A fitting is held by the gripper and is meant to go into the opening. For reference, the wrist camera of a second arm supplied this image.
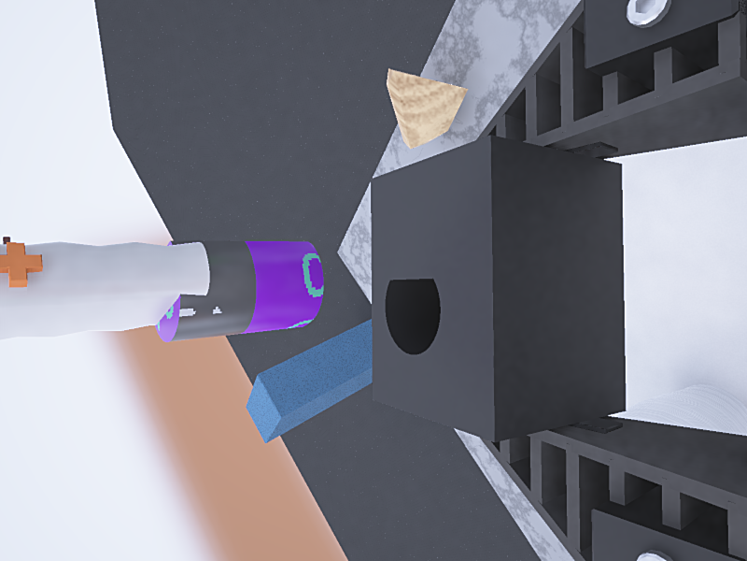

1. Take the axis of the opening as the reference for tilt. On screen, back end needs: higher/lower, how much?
Higher, 3°

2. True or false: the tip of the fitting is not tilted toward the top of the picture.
False

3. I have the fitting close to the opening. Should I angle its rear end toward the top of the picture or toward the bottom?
Top

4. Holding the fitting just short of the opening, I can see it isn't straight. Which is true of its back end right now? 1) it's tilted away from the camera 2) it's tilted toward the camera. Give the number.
2

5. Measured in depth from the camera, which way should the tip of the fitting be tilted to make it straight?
Toward the camera

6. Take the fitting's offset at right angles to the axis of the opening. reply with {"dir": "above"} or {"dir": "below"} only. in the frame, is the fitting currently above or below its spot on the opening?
{"dir": "above"}

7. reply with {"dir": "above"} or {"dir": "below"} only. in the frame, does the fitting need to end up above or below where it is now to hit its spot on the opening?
{"dir": "below"}

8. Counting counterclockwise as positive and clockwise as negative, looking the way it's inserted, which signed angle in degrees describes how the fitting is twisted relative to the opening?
20°

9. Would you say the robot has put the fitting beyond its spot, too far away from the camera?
Yes

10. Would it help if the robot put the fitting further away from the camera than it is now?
No

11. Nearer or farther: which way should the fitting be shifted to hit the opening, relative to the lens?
Nearer
